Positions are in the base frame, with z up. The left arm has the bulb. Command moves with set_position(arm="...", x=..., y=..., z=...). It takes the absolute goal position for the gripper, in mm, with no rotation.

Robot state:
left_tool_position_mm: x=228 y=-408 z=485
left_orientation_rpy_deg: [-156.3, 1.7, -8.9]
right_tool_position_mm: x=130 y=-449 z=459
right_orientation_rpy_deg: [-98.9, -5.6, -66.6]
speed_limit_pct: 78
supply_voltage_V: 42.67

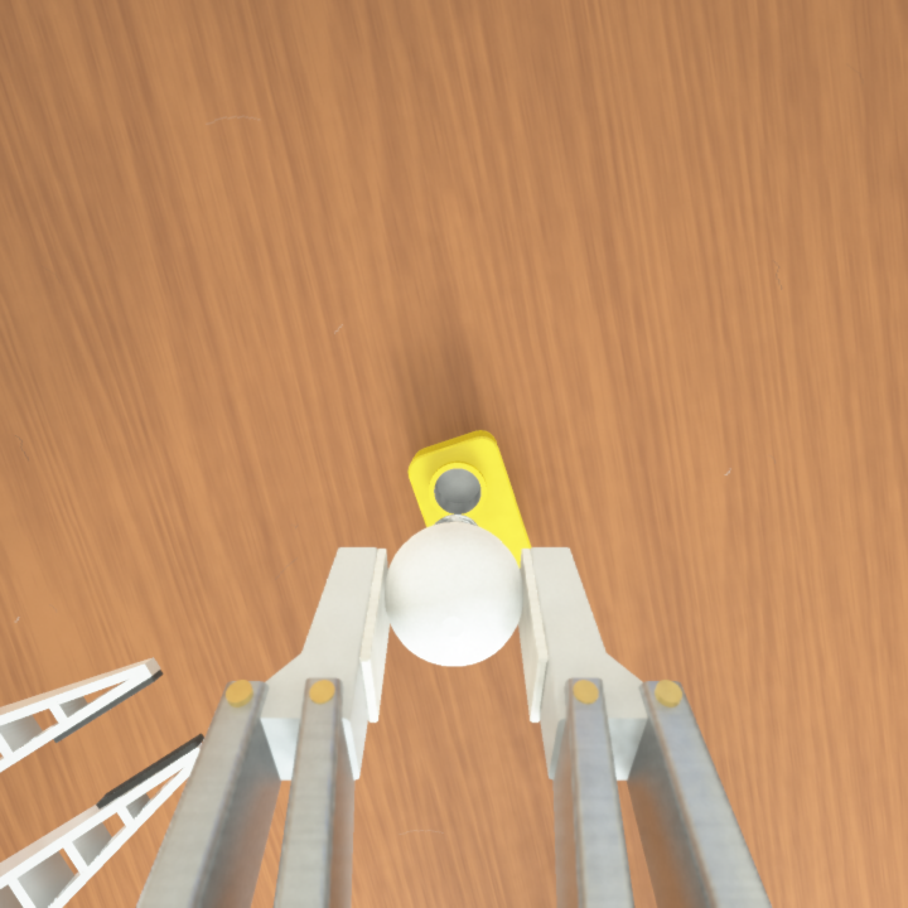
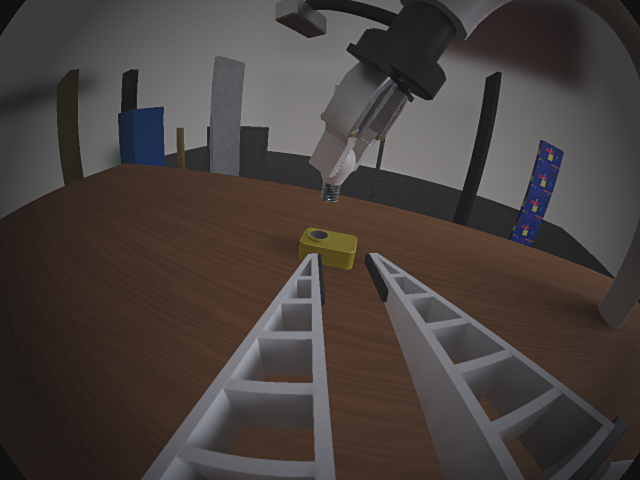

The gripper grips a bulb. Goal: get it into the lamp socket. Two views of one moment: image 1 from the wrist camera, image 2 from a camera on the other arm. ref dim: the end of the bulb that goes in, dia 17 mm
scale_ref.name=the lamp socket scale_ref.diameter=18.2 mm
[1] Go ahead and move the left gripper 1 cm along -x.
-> set_position(arm="left", x=218, y=-408, z=485)
